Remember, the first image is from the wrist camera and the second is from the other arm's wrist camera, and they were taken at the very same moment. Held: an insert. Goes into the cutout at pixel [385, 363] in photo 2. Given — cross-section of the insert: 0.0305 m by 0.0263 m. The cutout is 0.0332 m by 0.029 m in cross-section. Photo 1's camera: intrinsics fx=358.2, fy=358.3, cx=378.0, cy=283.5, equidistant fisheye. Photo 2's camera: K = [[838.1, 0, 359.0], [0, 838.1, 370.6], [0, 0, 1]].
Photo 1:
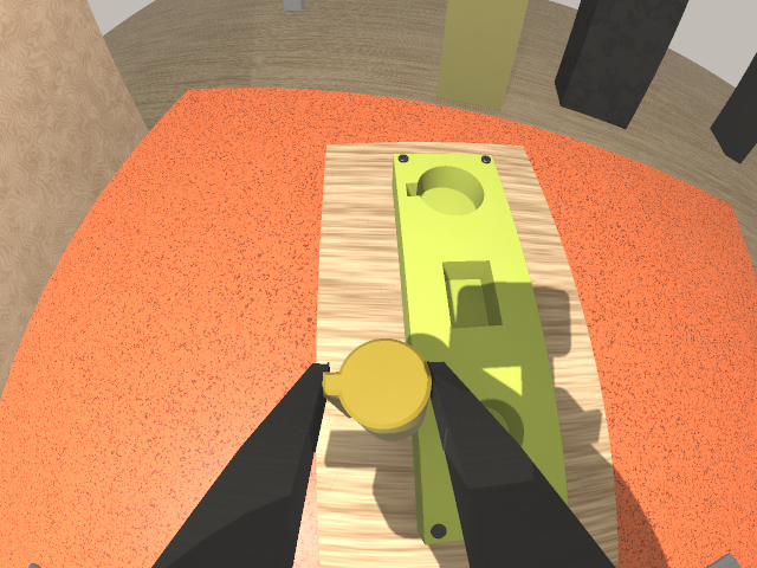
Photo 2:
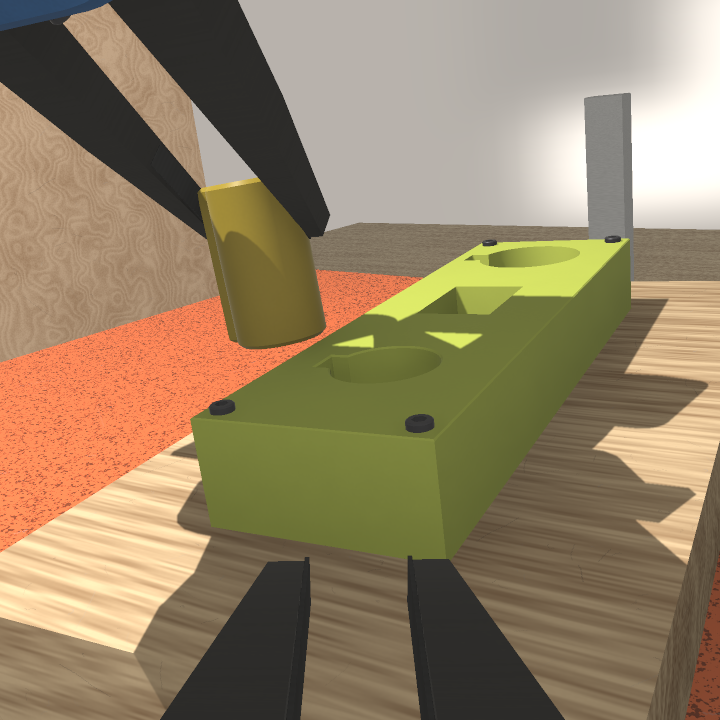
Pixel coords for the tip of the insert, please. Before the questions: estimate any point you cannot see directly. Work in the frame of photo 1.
[392, 409]

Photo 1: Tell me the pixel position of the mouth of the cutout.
[491, 433]

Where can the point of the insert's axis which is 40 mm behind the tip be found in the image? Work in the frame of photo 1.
[385, 386]

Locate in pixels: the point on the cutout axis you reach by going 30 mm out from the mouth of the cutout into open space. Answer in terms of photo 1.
[518, 425]

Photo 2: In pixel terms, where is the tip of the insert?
[283, 338]

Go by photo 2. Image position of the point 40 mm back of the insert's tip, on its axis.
[255, 201]

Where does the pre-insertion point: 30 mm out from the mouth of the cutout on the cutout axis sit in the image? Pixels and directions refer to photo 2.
[371, 248]

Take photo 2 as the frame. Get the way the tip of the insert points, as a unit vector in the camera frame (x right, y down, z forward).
[0.18, 0.95, 0.24]

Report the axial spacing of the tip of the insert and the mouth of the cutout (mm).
2 mm

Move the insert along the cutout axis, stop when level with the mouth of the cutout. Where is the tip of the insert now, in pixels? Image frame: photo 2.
[284, 343]

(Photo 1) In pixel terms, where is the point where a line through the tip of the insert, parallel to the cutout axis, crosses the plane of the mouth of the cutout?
[392, 409]

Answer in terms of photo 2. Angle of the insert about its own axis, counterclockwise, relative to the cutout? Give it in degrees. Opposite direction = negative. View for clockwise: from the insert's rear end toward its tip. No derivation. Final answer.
-2

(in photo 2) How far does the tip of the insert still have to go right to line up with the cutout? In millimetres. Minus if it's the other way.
27

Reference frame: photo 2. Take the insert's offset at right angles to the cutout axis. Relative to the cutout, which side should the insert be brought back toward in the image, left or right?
Right

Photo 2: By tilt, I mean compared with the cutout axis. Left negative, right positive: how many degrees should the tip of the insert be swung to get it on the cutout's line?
-3°

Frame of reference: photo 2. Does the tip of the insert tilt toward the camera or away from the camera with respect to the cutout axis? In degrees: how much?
toward, 4°

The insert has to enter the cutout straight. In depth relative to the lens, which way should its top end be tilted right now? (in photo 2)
Toward the lens

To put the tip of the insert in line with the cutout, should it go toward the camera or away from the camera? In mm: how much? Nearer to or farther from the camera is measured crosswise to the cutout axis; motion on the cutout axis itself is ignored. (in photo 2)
toward, 32 mm
